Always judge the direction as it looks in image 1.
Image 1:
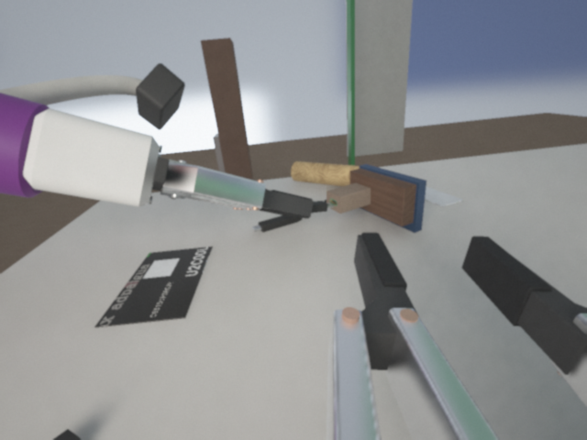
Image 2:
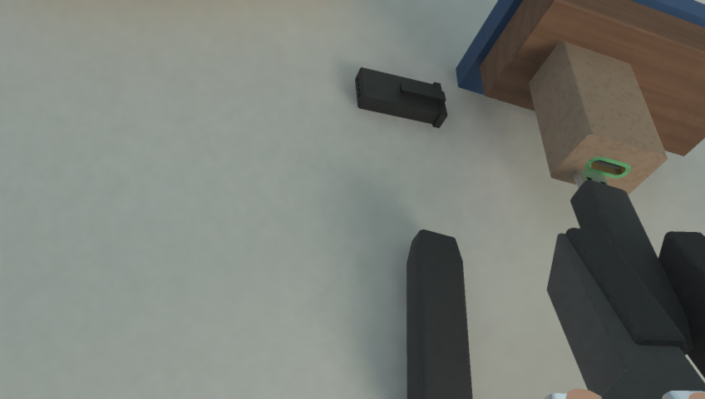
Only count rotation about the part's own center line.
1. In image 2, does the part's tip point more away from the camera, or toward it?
Away

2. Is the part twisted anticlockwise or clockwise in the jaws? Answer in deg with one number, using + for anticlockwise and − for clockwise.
-17

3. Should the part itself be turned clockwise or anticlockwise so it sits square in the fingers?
Anticlockwise
